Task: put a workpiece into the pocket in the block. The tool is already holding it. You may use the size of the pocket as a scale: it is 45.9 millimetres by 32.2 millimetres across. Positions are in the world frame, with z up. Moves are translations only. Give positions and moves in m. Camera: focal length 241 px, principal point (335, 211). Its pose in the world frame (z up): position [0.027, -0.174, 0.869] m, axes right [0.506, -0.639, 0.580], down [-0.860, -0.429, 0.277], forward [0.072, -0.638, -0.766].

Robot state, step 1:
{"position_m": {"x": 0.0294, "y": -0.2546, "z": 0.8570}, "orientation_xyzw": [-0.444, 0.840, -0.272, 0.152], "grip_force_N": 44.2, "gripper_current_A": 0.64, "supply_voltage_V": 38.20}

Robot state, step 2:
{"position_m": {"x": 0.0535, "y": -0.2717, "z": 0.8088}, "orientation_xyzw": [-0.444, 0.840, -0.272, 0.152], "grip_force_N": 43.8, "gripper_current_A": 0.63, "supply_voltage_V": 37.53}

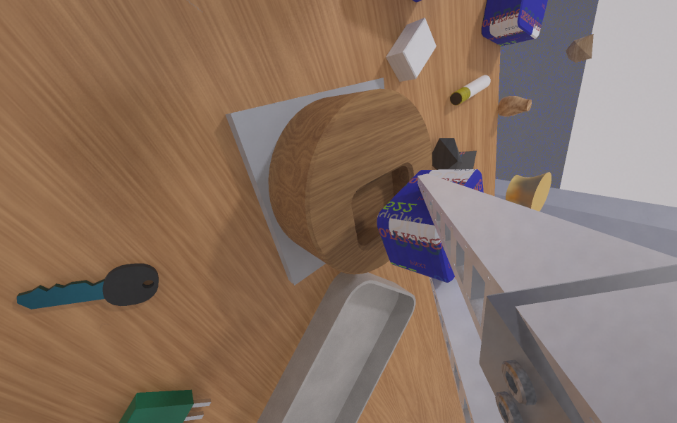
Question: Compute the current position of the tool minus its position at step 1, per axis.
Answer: {"x": 0.0241, "y": -0.0171, "z": -0.0482}
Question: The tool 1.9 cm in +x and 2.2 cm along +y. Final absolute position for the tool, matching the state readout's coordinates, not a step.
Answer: {"x": 0.0725, "y": -0.2497, "z": 0.8088}
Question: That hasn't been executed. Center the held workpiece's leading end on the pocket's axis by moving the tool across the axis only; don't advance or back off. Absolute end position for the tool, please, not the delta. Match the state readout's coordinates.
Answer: {"x": 0.0560, "y": -0.2730, "z": 0.8086}
